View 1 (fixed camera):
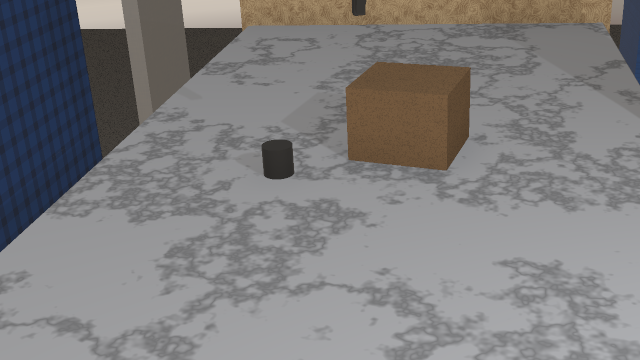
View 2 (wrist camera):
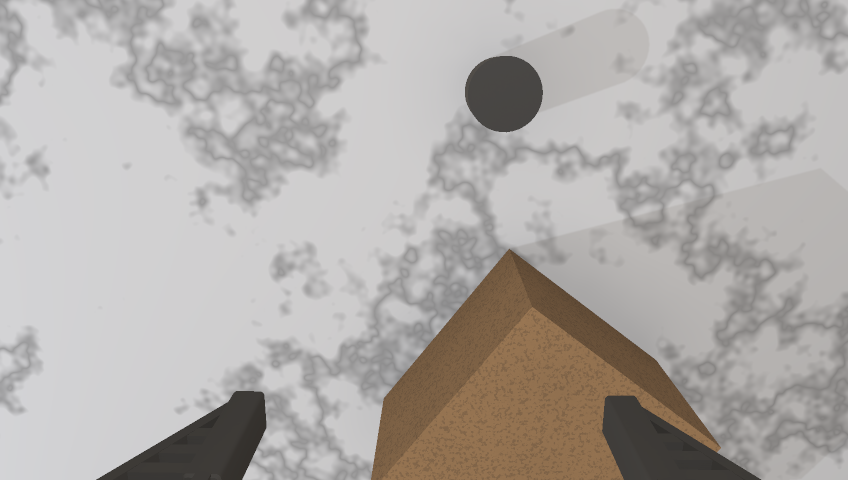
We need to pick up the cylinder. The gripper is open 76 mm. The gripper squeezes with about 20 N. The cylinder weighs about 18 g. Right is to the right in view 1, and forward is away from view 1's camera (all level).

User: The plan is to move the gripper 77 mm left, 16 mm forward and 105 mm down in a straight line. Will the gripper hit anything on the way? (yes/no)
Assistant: no
